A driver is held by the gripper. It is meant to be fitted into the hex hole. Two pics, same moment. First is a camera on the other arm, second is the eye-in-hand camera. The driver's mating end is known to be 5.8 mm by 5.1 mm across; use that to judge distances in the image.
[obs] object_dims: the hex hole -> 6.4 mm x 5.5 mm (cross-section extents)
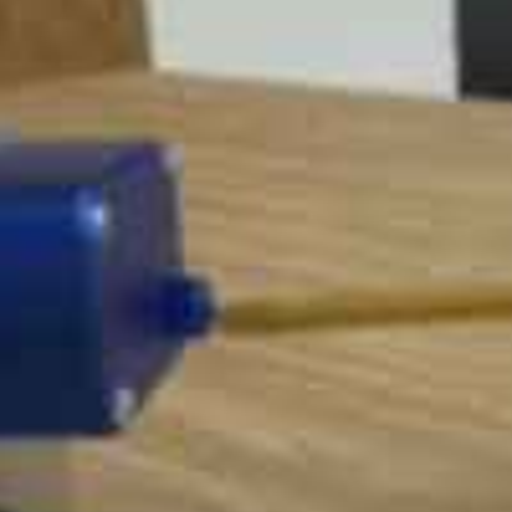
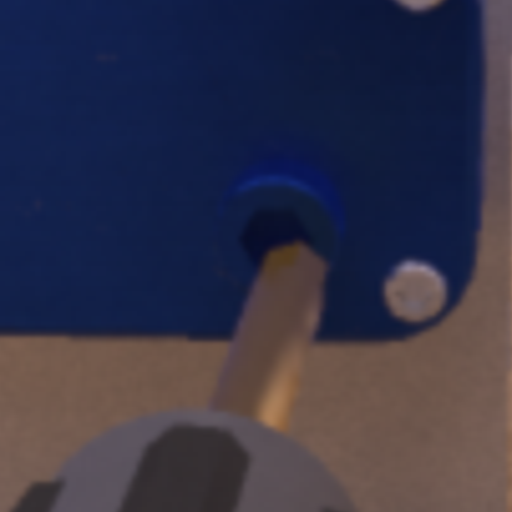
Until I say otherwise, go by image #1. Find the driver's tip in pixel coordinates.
[218, 320]
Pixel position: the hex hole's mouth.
[207, 308]
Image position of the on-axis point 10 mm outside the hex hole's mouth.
[267, 307]
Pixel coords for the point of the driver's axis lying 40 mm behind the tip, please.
[455, 305]
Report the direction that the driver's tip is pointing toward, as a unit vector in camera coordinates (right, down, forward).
[-1.00, 0.06, 0.03]
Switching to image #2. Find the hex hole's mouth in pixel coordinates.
[275, 240]
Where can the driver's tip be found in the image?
[294, 274]
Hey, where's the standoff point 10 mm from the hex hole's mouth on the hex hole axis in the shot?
[264, 270]
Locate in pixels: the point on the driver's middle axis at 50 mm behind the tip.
[243, 433]
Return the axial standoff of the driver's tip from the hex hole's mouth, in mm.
1.3 mm
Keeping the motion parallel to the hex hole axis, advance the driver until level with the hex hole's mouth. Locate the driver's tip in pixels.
[295, 270]
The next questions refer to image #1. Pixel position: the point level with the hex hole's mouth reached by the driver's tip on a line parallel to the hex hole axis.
[211, 320]
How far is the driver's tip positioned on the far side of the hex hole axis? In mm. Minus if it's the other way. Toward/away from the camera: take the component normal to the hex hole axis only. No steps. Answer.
2.3
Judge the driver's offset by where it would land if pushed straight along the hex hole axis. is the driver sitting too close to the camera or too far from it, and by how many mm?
too far from the camera, 2.3 mm
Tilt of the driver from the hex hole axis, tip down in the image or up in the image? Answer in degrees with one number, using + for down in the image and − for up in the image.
3
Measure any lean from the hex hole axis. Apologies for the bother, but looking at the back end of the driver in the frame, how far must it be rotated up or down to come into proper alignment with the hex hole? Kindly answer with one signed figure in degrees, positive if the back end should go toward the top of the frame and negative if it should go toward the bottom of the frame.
-3°
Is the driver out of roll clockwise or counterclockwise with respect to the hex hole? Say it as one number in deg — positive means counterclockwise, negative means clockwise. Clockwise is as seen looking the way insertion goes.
17
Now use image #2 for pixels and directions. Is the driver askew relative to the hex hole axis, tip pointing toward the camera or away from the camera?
Away
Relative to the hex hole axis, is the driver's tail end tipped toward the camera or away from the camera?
Toward
